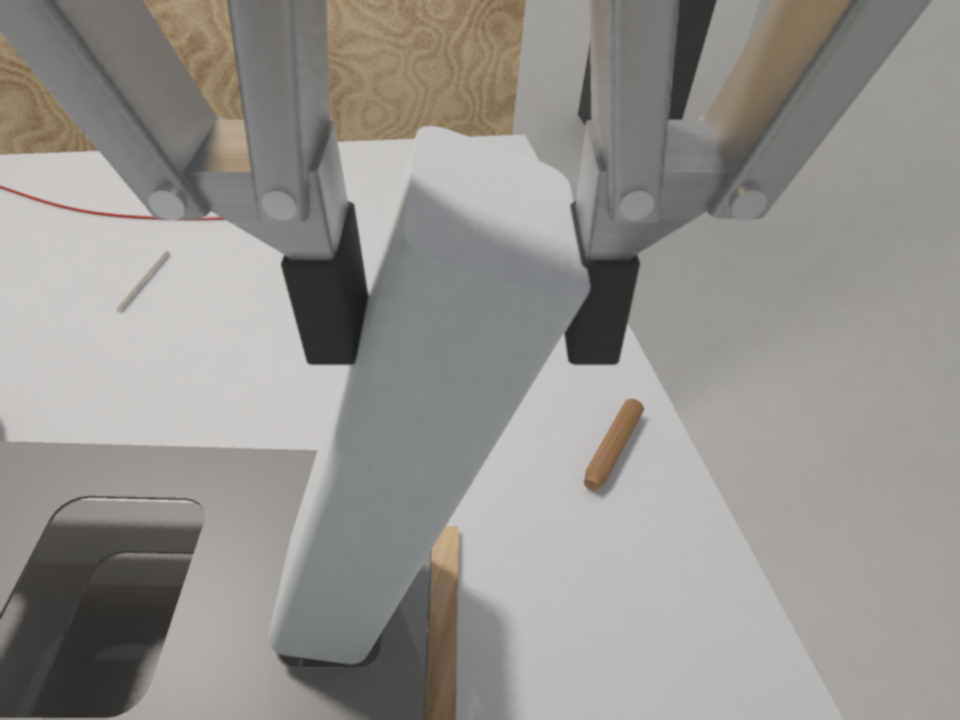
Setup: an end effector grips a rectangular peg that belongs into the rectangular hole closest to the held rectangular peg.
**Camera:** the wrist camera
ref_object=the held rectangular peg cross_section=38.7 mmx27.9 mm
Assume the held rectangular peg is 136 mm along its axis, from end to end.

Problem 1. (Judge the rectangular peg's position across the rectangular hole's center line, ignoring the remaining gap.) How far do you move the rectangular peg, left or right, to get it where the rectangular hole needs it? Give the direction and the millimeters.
1.9 mm right

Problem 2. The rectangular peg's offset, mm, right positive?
-1.9 mm

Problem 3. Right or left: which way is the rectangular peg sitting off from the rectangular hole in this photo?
left

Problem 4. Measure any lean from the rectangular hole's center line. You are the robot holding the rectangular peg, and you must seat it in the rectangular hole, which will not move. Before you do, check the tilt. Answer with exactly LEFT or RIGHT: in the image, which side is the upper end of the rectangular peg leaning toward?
RIGHT

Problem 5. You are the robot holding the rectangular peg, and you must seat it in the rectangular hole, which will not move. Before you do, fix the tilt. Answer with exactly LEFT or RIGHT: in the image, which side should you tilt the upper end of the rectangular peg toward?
LEFT
